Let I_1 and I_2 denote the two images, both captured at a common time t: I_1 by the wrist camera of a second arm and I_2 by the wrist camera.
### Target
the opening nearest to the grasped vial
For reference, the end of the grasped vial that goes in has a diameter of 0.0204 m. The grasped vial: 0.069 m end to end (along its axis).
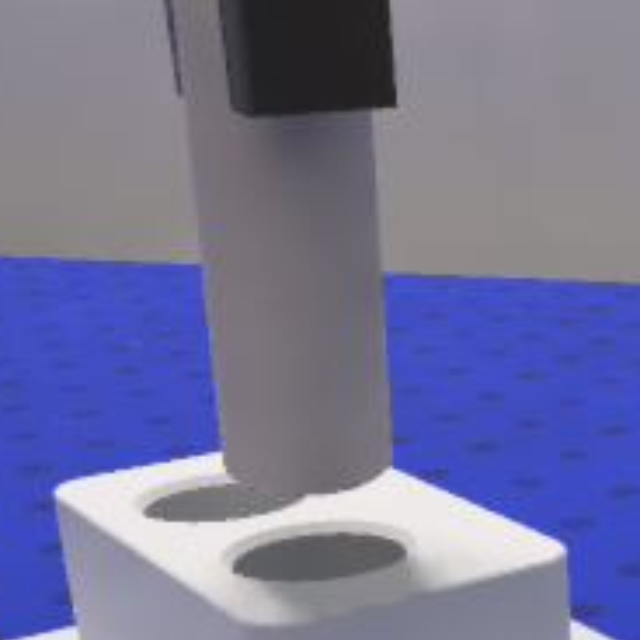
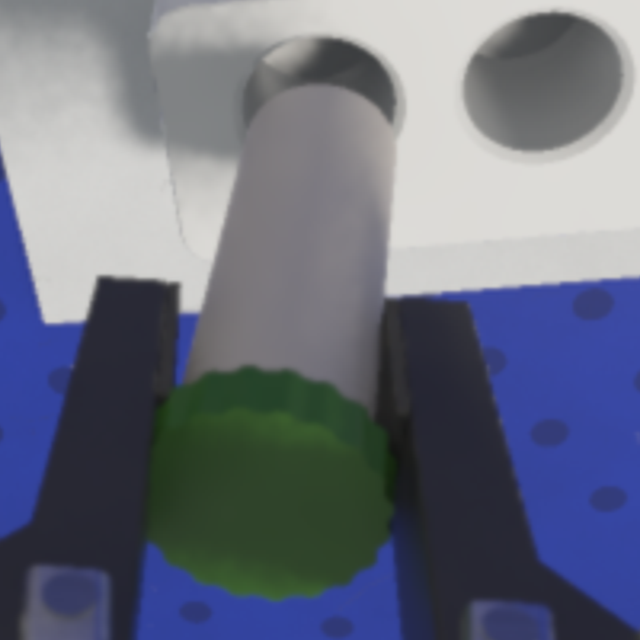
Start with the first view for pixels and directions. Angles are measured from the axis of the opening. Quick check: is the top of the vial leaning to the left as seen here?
No.

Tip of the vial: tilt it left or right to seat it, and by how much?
Right by 2°

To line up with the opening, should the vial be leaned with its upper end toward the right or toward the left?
Its upper end should be leaned toward the left.

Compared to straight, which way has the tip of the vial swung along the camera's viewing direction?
Away from the camera
